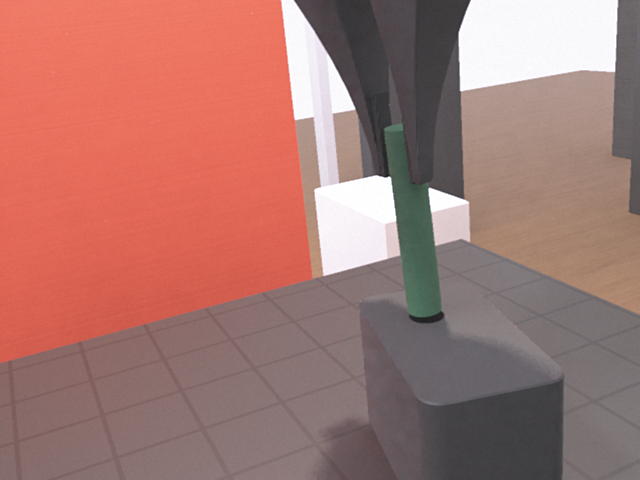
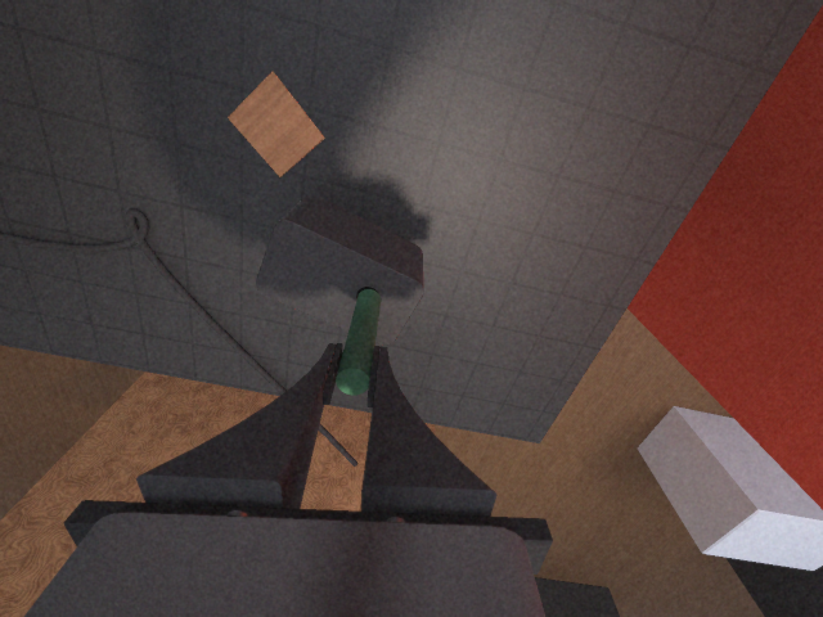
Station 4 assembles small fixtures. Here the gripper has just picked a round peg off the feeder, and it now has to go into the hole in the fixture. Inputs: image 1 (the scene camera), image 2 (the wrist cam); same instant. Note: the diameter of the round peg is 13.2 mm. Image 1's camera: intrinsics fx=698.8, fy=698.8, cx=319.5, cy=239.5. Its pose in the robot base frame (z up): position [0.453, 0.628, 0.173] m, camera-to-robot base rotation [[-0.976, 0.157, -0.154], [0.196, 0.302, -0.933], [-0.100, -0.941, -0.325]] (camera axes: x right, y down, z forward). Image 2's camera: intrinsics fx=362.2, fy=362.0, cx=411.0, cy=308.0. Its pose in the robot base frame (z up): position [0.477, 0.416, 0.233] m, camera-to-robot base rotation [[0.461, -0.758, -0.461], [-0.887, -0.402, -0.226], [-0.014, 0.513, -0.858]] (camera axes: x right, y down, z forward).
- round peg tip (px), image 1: [424, 308]
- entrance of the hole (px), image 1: [426, 315]
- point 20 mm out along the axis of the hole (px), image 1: [424, 267]
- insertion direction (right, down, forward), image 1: [0.10, 0.94, 0.32]
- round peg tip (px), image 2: [369, 299]
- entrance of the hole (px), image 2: [367, 297]
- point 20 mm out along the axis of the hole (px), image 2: [363, 316]
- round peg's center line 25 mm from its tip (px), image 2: [364, 322]
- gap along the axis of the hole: 2 mm
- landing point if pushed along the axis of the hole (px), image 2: [369, 297]
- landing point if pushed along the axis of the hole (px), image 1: [425, 314]

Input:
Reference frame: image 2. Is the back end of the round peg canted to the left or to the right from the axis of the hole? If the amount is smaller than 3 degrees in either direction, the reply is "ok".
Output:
ok

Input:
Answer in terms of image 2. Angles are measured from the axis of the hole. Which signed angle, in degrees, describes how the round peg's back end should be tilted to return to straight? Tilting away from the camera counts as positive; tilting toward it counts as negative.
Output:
+3°

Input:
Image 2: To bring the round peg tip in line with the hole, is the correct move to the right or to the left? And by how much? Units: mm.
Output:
1 mm left

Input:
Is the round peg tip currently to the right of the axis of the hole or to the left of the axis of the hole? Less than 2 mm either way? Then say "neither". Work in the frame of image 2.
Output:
neither

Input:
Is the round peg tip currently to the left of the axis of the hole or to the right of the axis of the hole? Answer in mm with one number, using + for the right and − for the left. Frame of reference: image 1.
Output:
-1
